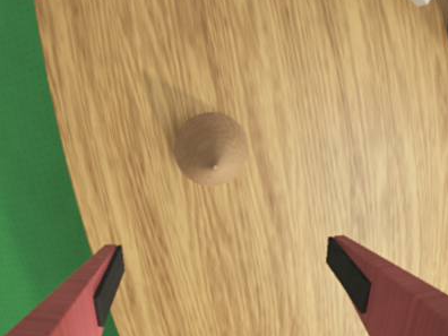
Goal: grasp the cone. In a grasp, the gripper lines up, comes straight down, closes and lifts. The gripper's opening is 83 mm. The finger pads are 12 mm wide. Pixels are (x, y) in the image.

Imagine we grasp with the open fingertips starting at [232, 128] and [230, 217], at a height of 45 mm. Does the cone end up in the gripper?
No.
